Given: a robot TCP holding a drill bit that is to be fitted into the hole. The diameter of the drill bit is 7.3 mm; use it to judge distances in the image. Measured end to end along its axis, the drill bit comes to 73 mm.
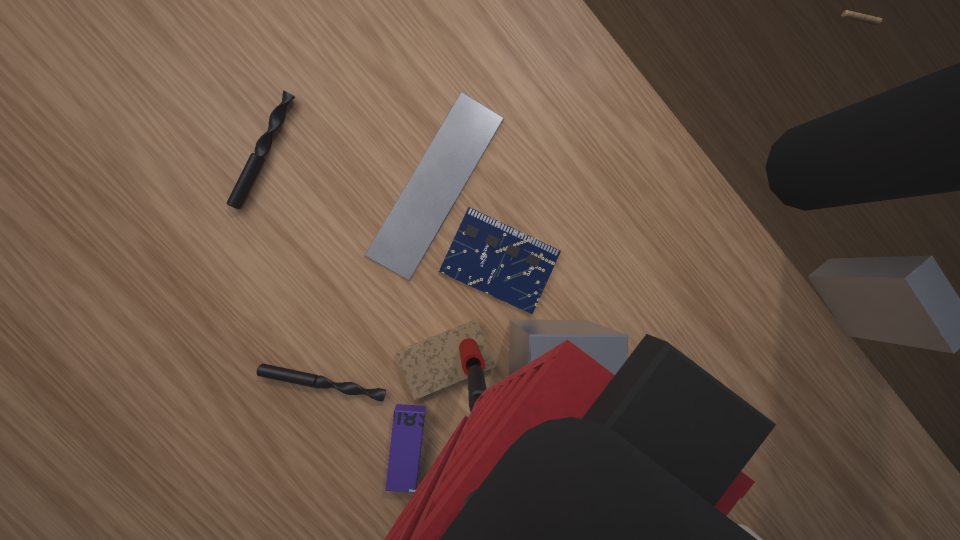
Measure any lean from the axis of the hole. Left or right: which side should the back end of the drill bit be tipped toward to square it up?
Right
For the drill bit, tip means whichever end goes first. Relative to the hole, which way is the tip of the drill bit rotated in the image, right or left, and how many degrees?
Right, 3 degrees
